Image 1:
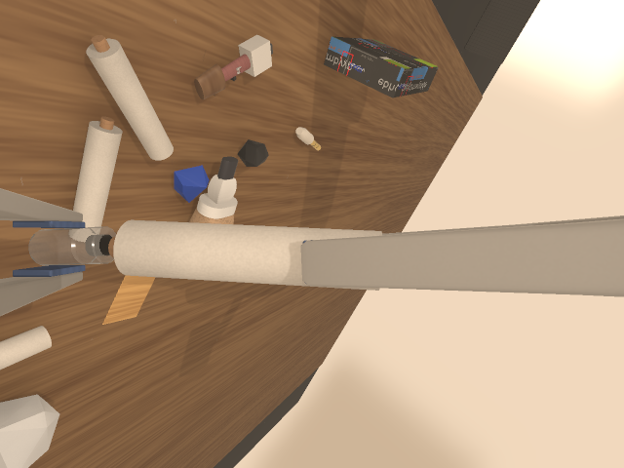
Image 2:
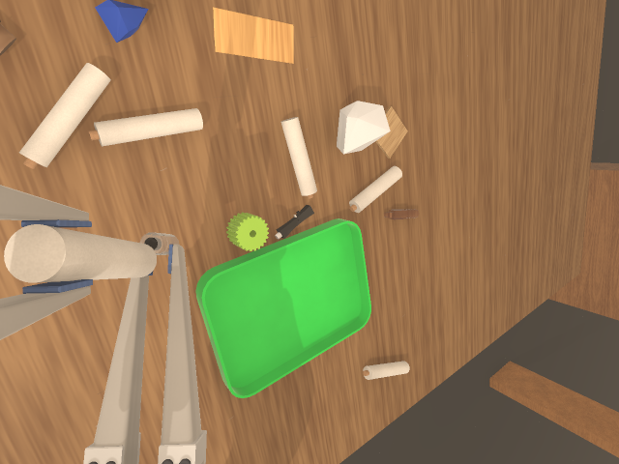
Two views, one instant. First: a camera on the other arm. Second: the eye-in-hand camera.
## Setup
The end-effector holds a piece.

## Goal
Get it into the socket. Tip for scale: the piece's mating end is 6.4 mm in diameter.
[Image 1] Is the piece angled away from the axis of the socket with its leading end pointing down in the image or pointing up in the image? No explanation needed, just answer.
up
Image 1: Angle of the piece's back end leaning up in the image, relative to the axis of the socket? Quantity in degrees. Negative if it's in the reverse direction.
-5
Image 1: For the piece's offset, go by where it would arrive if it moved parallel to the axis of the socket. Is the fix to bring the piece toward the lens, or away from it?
Away from the lens, 8 mm.
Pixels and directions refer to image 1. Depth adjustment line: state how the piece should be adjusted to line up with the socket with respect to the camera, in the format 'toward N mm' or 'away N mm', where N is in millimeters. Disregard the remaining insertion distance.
away 8 mm
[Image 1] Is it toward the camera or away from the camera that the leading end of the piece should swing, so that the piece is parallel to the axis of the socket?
away
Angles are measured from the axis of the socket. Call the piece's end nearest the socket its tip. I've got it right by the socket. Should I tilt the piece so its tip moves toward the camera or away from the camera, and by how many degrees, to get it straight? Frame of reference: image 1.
Tip away from the camera, 3°
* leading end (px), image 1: [115, 246]
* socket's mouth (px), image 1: [107, 245]
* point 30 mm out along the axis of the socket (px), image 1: [195, 241]
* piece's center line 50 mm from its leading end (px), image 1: [284, 255]
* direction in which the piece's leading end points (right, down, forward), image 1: [-0.99, -0.05, 0.09]
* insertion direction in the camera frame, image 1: [-0.99, 0.04, 0.15]
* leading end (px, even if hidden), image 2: [143, 260]
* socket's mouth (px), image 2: [150, 243]
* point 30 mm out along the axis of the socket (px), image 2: [118, 242]
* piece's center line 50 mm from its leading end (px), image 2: [87, 256]
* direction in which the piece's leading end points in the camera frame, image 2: [-0.07, 0.11, 0.99]
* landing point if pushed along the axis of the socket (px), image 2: [151, 260]
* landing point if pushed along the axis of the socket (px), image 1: [87, 247]
